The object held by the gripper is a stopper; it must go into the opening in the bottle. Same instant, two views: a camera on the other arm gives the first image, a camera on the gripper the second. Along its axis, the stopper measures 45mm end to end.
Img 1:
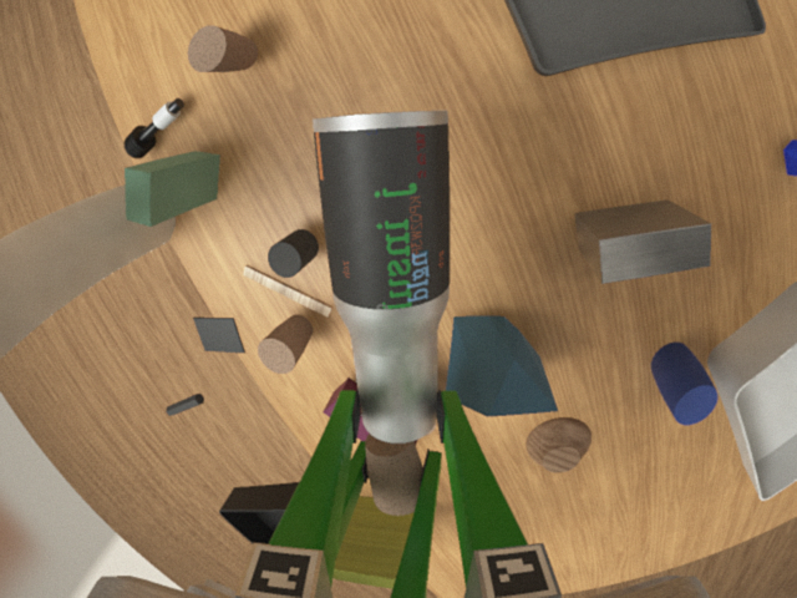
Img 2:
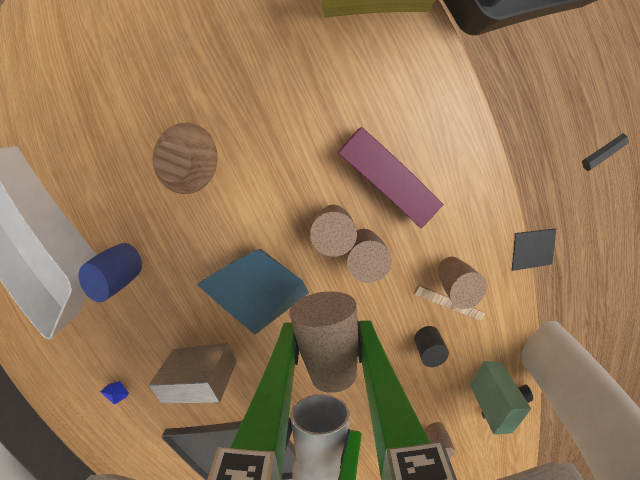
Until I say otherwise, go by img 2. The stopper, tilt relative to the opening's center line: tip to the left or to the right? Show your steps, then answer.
Tip at [333, 376]
30 mm back along its center line: [326, 332]
If it were straight, that would be at [333, 330]
The difference has a component of 6.6 px to the left
At about 2.05 px/mm, that's 6.6 / 2.05 = 3.2 mm
Its tail end leans asin(3.2 / 30) = 6° that way, so its tip points to the right
=> right
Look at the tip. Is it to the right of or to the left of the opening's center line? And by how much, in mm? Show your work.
Tip at [333, 376], opening at [320, 413]
Gap along the axis ≈ 23.6 mm
Pushed straight in, it lands at [334, 406]
Its miss has a component of 14.4 px to the right
Scale that way ≈ 1.75 px/mm
Offset = 14.4 / 1.75 = 8.2 mm
=> 8.2 mm right
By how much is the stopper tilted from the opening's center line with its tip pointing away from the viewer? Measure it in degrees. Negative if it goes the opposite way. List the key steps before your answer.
Tip at [333, 376]
30 mm back along its center line: [326, 332]
If it were straight, that would be at [333, 330]
The difference has a component of 1.8 px toward the viewer
At about 1.06 px/mm, that's 1.8 / 1.06 = 1.7 mm
Its tail end leans asin(1.7 / 30) = 3° that way, so its tip points away from the viewer
=> 3
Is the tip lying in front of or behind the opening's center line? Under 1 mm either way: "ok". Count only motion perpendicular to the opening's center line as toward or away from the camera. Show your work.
Img 2: tip at [333, 376], opening at [320, 413]
Img 1: tip at [388, 439], opening at [399, 416]
Let g be the gap along the axis, d the offset away from img 2's camera, and s the offset to the right in img 2
s ≈ 8.2 mm
In img 2 it looks 19.6 mm out along the axis: 0.69 g + 0.73 d - 0.02 s = 19.6
In img 1 it looks 11.8 mm out along the axis: 0.71 g - 0.67 d - 0.2 s = 11.8
Solving: g = 23.5 mm, d = 4.9 mm
=> behind
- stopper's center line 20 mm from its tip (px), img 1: [394, 466]
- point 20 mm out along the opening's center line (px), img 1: [401, 444]
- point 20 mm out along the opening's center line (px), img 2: [318, 388]
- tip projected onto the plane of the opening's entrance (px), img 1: [385, 406]
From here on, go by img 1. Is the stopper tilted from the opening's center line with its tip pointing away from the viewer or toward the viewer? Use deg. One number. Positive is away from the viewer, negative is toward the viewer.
5
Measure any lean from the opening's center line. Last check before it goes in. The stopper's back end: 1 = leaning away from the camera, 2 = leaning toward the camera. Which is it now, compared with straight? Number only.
2
